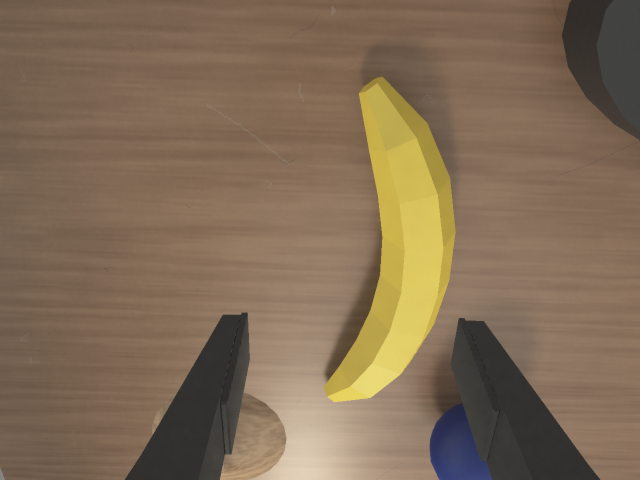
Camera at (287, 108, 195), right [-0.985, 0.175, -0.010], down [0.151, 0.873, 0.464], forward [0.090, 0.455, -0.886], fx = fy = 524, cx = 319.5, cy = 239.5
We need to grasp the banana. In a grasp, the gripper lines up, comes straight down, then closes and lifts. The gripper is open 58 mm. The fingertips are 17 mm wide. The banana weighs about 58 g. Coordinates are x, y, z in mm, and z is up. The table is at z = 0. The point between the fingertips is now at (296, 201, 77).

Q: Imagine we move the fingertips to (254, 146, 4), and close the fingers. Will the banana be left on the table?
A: Yes.
